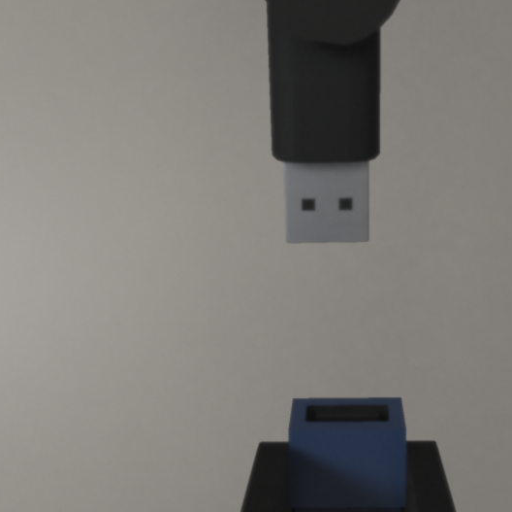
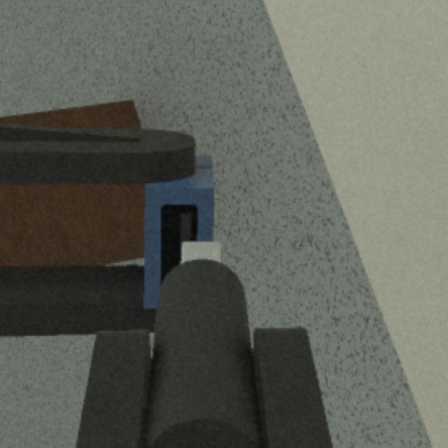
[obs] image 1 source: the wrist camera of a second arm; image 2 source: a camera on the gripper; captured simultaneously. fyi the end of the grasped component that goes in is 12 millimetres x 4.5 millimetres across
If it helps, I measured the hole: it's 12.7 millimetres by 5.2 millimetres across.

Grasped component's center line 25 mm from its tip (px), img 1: (324, 63)
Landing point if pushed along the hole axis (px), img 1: (329, 403)
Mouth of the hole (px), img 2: (179, 248)
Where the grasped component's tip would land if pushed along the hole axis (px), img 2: (200, 230)
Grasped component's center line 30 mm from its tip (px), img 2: (202, 393)
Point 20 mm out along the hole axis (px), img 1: (346, 288)
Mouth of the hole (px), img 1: (347, 413)
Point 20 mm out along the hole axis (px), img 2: (177, 294)
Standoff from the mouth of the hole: 26.7 mm
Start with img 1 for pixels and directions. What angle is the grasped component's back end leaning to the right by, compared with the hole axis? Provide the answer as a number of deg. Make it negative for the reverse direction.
0.0
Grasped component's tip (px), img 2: (202, 290)
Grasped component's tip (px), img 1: (327, 238)
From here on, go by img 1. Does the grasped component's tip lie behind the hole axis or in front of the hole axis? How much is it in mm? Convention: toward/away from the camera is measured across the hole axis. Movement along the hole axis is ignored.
Behind, 3.1 mm
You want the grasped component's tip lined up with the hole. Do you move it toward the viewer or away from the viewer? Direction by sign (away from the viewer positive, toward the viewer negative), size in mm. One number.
-3.1
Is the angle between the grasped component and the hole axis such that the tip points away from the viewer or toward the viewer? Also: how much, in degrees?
Away, 0.3 degrees
